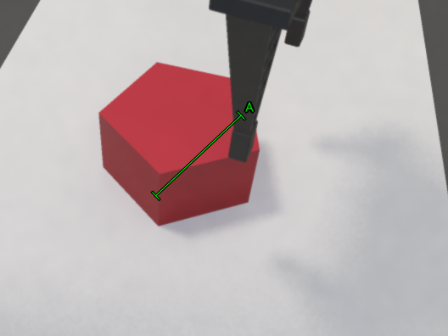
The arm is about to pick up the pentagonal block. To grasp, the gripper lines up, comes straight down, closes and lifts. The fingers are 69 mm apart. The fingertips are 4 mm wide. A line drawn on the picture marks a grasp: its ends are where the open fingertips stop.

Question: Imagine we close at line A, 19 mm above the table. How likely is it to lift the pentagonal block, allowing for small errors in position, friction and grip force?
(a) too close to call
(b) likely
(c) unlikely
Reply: c
